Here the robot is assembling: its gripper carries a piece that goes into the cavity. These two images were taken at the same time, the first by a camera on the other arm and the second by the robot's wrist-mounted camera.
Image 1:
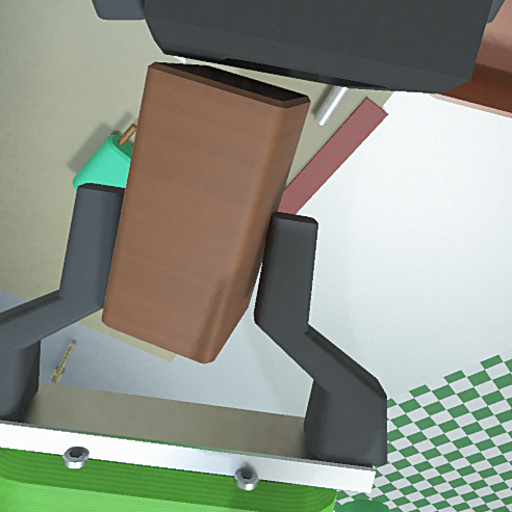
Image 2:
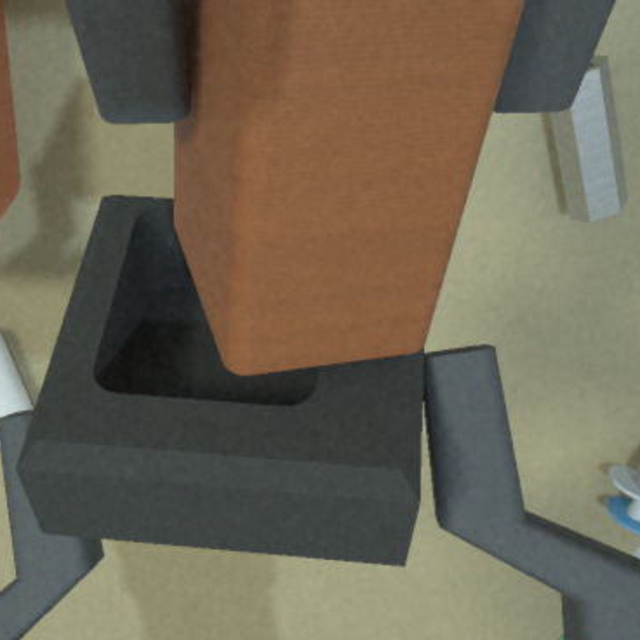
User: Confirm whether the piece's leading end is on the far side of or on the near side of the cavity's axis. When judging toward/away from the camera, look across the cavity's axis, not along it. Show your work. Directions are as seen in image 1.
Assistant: Image 1: tip at (239, 80), cavity at (291, 74)
Image 2: tip at (292, 284), cavity at (219, 297)
Let g be the gap along the axis, d the offset away from image 1's camera, and s the offset to the right in image 1
s ≈ -8.8 mm
In image 1 it looks 2.6 mm out along the axis: 1.0 g + 0.04 d = 2.6
In image 2 it looks 1.0 mm out along the axis: 0.72 g + 0.69 d + 0.02 s = 1.0
Solving: g = 2.6 mm, d = -1.1 mm
So: near side
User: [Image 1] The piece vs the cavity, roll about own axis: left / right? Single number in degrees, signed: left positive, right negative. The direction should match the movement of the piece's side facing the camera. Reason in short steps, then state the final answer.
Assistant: Across its tip, its midline runs from (183, 63) to (297, 98)
Matched to the cavity, that would run from (179, 64) to (297, 96)
So it's rolled about 22° left
So: 22
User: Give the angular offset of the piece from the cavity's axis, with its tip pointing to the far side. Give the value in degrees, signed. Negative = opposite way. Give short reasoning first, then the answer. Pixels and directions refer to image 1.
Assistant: Tip at (239, 80)
30 mm back along its center line: (200, 235)
If it were straight, that would be at (214, 242)
The difference has a component of 3.6 px to the far side
At about 1.41 px/mm, that's 3.6 / 1.41 = 2.6 mm
Its rear end leans asin(2.6 / 30) = 5° that way, so its tip points to the near side
So: -5
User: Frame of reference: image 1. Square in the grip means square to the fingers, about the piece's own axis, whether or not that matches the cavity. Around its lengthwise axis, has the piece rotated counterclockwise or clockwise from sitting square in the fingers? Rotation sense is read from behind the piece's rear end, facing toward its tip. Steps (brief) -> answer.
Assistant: Across its tip, its midline runs from (183, 63) to (297, 98)
Square in the fingers, that would run from (179, 63) to (298, 97)
So it's rolled about 15° counterclockwise
So: counterclockwise
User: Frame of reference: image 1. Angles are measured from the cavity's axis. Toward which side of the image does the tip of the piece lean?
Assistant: Right
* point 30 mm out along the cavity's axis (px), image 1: (261, 236)
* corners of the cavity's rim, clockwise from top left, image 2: (139, 204), (334, 216), (314, 408), (86, 391)
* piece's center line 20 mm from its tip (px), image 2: (313, 122)
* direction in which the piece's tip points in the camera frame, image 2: [-0.07, 0.61, 0.79]
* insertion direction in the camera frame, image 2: [0.02, 0.54, 0.84]
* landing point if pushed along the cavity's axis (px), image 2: (292, 301)
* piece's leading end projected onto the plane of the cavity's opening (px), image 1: (242, 64)
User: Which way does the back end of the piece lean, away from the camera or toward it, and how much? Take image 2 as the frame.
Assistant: Away from the camera, 5 degrees.
